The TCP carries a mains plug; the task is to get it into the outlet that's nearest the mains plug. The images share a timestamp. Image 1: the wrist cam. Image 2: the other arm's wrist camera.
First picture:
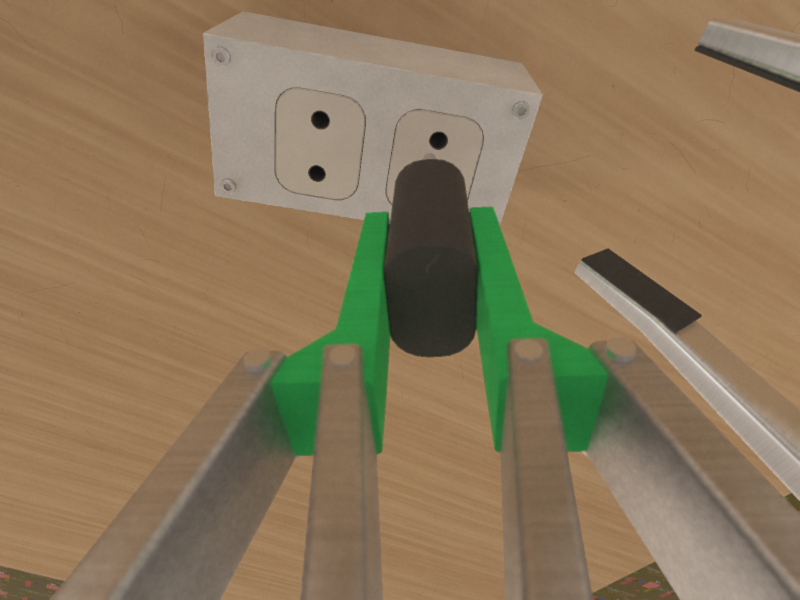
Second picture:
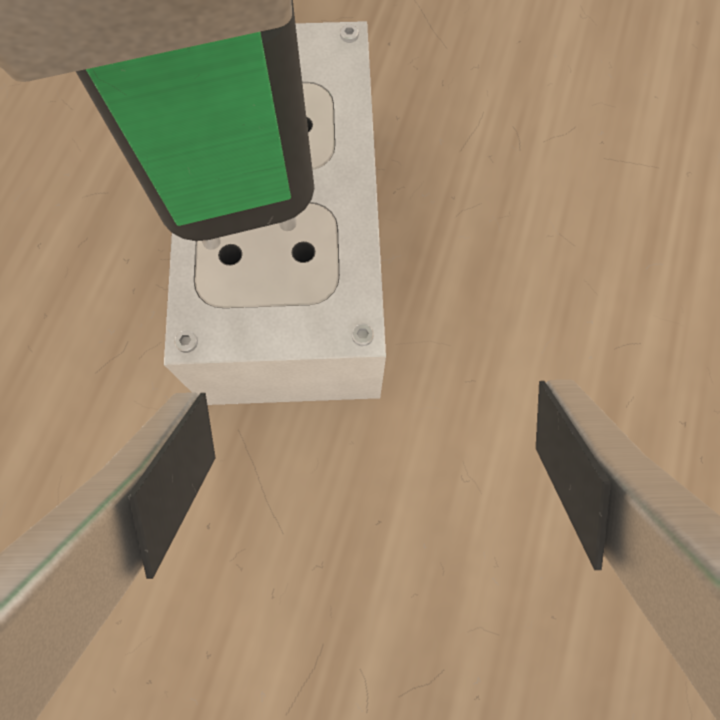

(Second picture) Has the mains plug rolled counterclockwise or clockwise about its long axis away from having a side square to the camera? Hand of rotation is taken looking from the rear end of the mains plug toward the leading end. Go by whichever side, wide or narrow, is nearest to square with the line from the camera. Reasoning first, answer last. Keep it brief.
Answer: Across its leading end, its midline runs from [203, 244] to [296, 222]
Square to the camera, that would run from [204, 247] to [295, 220]
So it's rolled about 4° clockwise
=> Clockwise
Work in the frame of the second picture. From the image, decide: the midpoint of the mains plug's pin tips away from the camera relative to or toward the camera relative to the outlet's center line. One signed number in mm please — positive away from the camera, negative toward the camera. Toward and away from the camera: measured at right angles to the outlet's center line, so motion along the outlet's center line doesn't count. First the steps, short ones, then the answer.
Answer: The second picture: leading end at [250, 233], outlet at [266, 253]
The first picture: leading end at [430, 186], outlet at [432, 167]
Let g be the gap along the axis, d the offset away from the second picture's camera, and s the offset to the right in the second picture
s ≈ -2.4 mm
In the second picture it looks 5.6 mm out along the axis: 0.48 g + 0.87 d + 0.01 s = 5.6
In the first picture it looks -1.0 mm across the axis (right is positive): -1.0 d - 0.04 s = -1.0
Solving: g = 9.7 mm, d = 1.1 mm
=> 1.1
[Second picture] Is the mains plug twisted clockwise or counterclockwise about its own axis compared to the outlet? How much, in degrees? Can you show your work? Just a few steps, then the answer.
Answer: Across its leading end, its midline runs from [203, 244] to [296, 222]
Matched to the outlet, that would run from [202, 235] to [297, 232]
So it's rolled about 13° counterclockwise
=> Counterclockwise, 13°
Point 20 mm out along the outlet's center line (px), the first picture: [433, 192]
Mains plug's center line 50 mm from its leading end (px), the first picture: [431, 271]
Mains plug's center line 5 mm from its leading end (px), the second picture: [246, 222]
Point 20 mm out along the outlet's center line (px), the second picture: [254, 212]
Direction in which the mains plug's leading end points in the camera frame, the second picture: [0.00, 0.31, 0.95]
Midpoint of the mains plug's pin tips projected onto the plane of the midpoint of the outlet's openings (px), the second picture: [256, 252]
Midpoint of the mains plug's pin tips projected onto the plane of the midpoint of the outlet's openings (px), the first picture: [430, 174]
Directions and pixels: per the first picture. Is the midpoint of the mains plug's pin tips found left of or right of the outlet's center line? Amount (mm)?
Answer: Left, 1.0 mm
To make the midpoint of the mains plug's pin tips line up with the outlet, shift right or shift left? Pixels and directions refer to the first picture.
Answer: Right
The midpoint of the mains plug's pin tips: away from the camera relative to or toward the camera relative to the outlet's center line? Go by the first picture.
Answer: Away
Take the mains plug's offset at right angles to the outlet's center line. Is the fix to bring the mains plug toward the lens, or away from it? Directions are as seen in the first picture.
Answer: Toward the lens, 2.5 mm.
